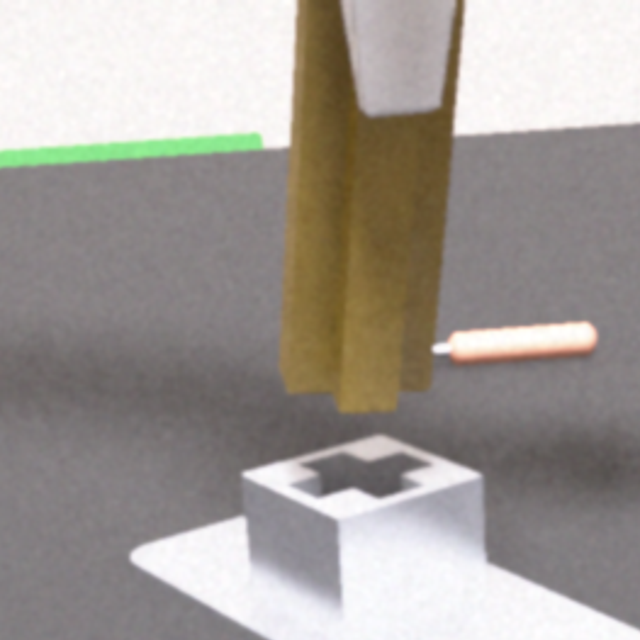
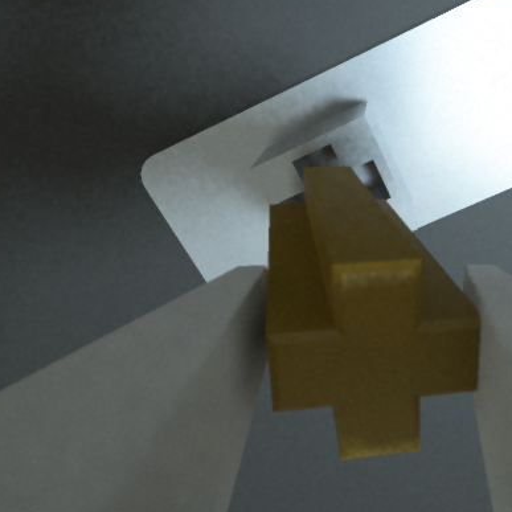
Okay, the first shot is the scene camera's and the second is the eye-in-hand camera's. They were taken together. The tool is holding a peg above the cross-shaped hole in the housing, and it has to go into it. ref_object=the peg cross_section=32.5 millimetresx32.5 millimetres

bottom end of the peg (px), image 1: (354, 382)
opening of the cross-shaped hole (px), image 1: (360, 474)
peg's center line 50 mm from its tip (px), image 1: (369, 167)
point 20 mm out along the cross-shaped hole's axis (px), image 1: (355, 390)
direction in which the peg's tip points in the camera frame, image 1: [-0.06, 0.82, 0.57]
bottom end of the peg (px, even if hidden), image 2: (329, 223)
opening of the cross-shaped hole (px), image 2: (335, 200)
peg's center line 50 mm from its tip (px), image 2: (348, 278)
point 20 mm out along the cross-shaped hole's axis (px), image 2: (330, 220)
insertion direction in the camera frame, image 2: [-0.03, -0.43, 0.90]
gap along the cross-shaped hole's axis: 21.9 mm
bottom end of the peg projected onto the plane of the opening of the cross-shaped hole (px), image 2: (334, 200)
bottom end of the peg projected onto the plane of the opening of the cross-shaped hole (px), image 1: (359, 474)

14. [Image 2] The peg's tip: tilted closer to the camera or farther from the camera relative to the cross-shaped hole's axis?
farther

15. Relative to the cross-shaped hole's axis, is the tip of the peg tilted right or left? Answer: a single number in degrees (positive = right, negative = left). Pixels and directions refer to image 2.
-8

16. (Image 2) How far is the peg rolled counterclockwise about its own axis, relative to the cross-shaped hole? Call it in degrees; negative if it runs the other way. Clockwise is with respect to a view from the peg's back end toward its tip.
-25

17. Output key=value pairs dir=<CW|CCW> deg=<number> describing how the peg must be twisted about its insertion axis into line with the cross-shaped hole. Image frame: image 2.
dir=CCW deg=25
